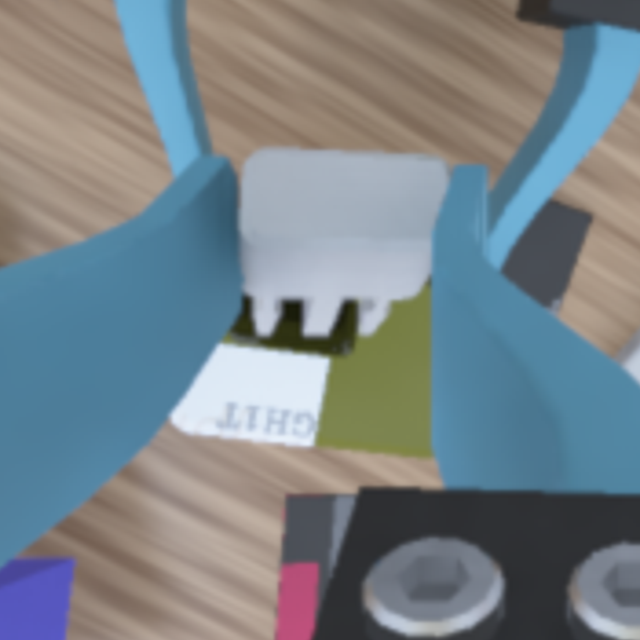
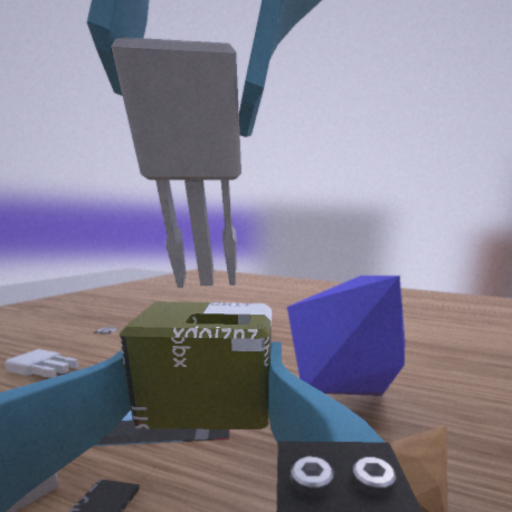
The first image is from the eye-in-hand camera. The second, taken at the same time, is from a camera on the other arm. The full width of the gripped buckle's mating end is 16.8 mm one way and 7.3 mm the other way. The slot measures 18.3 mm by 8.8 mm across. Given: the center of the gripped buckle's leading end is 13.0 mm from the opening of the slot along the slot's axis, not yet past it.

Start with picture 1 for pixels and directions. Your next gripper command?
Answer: Tilt the gripped buckle's tail end 3° to the left and 20° toward the bottom of the picture, pivoting on its tip. Roll it 8° clockwise, as seen from its tail end. Shift the gripped buckle 2.7 mm to the left and 3.6 mm toward the bottom of the picture. Then slide it straight in.
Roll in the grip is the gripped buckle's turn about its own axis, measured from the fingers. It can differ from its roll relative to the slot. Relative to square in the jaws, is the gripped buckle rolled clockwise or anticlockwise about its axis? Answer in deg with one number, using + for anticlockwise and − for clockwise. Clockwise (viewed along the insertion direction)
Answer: +5
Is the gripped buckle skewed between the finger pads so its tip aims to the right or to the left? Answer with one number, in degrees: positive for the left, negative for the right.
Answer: +15
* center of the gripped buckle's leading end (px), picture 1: [316, 308]
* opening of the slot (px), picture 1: [296, 320]
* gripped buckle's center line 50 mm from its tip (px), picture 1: [352, 197]
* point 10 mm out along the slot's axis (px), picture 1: [296, 331]
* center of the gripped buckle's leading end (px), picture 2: [207, 278]
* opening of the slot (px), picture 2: [219, 318]
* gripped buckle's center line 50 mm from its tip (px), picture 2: [176, 42]
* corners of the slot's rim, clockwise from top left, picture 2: [191, 313], [251, 314], [249, 324], [184, 323]
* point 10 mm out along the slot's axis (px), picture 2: [217, 286]
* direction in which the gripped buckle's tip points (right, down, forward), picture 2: [-0.05, 0.76, 0.65]
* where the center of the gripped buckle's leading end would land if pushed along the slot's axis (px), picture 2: [209, 323]
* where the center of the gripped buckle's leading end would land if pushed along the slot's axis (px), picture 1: [314, 295]
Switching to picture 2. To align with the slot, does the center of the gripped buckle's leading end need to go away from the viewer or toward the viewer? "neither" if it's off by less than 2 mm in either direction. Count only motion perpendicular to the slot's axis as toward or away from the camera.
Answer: away
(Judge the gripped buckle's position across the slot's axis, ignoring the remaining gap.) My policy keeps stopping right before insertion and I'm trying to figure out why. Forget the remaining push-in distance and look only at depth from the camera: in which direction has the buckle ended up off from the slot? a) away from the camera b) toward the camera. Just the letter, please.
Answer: b
